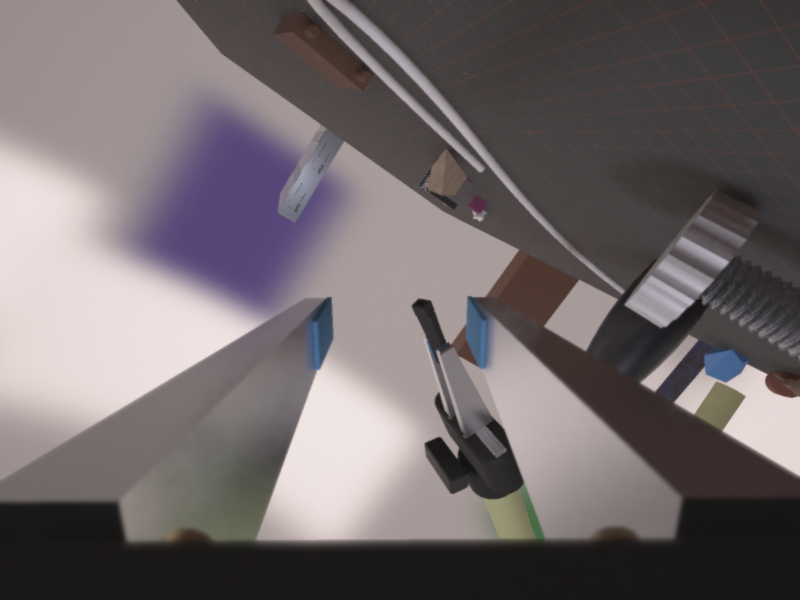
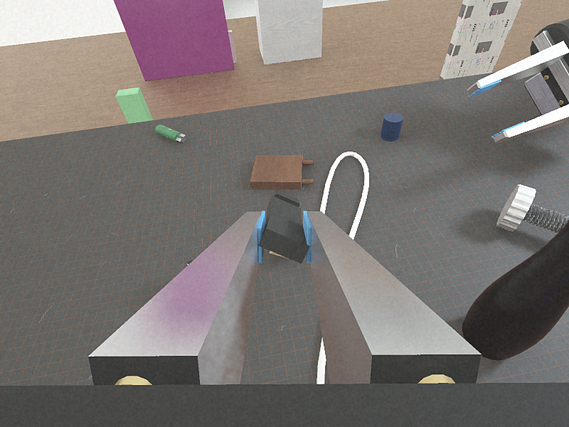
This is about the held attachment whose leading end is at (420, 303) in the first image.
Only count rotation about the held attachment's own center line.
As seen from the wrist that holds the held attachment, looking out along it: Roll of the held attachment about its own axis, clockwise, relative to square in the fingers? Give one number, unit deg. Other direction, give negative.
25
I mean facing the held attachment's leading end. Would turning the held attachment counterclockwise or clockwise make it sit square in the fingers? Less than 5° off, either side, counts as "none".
clockwise
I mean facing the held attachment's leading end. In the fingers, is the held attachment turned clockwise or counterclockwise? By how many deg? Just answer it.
25° counterclockwise
